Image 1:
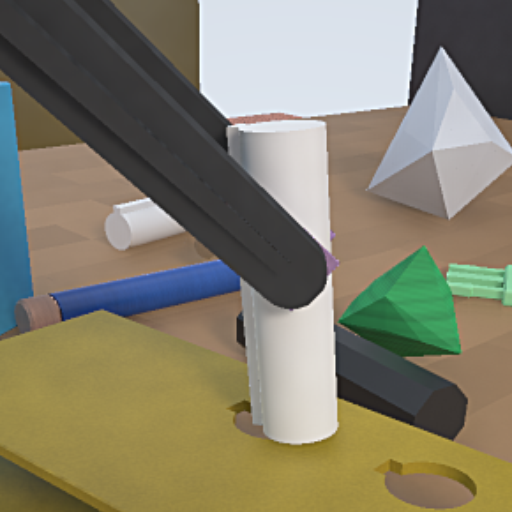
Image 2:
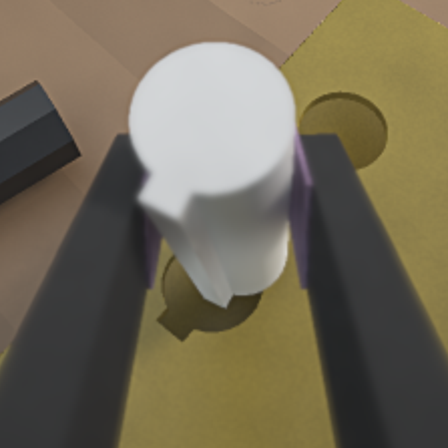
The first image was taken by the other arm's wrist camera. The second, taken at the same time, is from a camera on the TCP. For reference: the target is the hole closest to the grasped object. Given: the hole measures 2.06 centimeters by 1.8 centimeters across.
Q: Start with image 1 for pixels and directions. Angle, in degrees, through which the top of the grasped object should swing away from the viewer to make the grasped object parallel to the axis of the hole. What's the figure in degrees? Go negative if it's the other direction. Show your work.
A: If it were straight, the grasped object would be seen about 63° from end-on
It's seen about 65° from end-on
Its top leans 65 - 63 = 2° away from the viewer, so its tip points toward the viewer
=> -2
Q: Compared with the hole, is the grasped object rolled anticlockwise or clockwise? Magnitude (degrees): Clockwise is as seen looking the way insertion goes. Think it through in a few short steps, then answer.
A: Across its tip, its midline runs from (262, 421) to (340, 433)
Matched to the hole, that would run from (267, 417) to (335, 437)
So it's rolled about 12° anticlockwise
=> Anticlockwise, 12°
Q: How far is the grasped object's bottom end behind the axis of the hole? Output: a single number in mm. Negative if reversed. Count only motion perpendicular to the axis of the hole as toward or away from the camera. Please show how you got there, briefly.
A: Image 1: tip at (300, 427), hole at (274, 420)
Image 2: tip at (242, 251), hole at (212, 283)
Let g be the gap along the axis, d the offset away from image 1's camera, and s the offset to the right in image 1
s ≈ 5.7 mm
In image 1 it looks -1.3 mm out along the axis: 0.89 g + 0.45 d - 0.01 s = -1.3
In image 2 it looks 6.3 mm across the axis (right is positive): -0.98 d + 0.22 s = 6.3
Solving: g = 1.2 mm, d = -5.1 mm
=> -5.1
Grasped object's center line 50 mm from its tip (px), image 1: (285, 184)
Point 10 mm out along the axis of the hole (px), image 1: (275, 378)
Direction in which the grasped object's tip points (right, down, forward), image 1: [0.06, 0.88, 0.47]
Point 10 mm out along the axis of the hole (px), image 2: (209, 267)
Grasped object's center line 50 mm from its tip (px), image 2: (219, 152)
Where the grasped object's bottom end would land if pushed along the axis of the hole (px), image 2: (242, 254)
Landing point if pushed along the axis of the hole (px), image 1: (300, 432)
